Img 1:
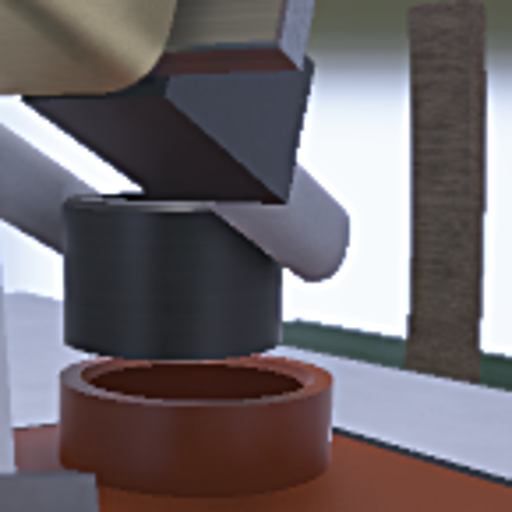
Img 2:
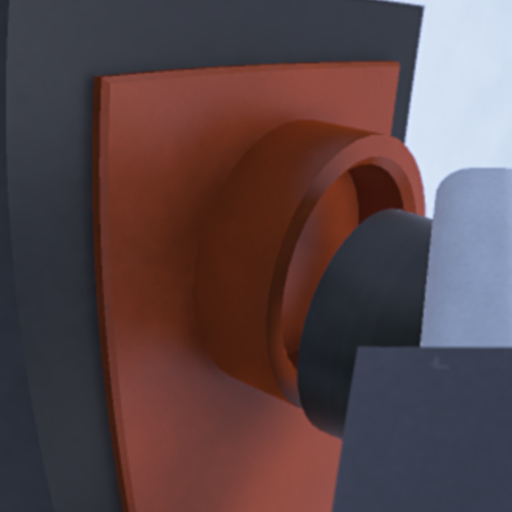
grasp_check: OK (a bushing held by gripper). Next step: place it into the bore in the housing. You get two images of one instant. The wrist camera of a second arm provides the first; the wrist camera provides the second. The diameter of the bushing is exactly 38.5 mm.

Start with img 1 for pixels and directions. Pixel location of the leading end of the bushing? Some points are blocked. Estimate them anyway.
(172, 339)
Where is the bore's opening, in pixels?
(196, 375)
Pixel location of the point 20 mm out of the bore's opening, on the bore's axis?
(198, 265)
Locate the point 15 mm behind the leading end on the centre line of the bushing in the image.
(173, 254)
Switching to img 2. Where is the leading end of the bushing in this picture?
(368, 323)
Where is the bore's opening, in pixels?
(357, 276)
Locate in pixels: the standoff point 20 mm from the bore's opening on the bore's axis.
(458, 309)
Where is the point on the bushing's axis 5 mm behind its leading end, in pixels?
(394, 332)
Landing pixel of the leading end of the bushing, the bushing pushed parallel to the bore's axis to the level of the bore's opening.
(329, 309)
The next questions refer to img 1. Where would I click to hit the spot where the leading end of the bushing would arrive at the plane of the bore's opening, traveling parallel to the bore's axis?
(171, 383)
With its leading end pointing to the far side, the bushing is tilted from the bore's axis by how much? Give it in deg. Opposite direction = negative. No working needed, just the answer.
1
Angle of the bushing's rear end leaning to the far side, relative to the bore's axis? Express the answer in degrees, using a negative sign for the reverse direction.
-1
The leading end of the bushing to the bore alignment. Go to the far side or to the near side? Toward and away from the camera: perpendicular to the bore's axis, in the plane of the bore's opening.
Far side
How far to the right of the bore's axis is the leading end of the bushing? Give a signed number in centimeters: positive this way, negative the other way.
-0.45
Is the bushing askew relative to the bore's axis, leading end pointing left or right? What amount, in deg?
0°
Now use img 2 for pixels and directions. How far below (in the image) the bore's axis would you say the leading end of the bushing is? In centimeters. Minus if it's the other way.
0.70
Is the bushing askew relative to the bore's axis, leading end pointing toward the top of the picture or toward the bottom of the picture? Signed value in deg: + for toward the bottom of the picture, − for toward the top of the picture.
0
